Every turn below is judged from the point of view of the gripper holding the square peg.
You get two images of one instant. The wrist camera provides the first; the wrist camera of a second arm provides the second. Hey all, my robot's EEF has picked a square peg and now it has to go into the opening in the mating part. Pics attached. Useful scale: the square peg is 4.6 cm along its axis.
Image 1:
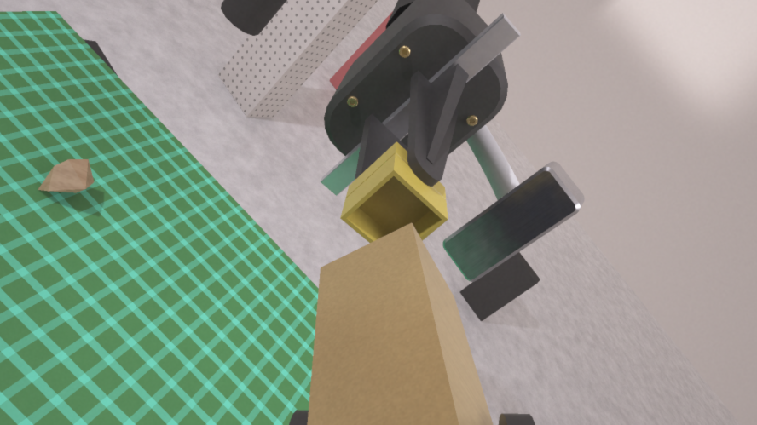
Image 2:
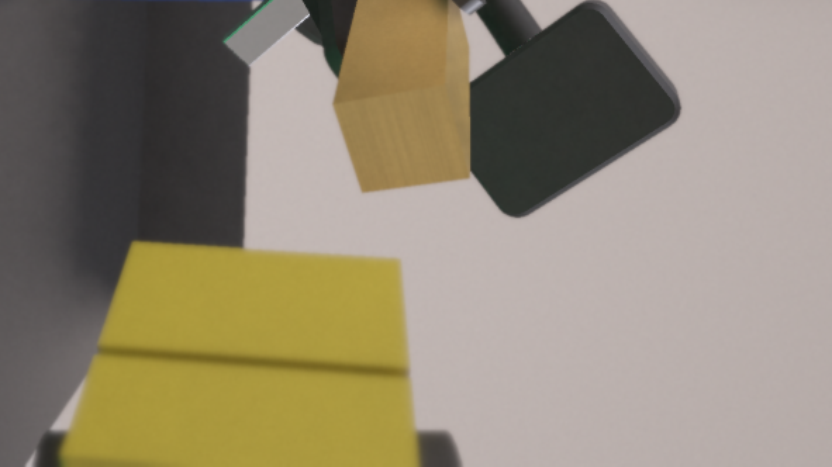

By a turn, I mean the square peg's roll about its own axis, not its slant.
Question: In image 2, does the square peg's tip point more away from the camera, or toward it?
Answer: Toward

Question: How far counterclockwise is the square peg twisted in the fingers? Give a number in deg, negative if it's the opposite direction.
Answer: 27

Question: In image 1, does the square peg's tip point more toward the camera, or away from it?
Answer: Away
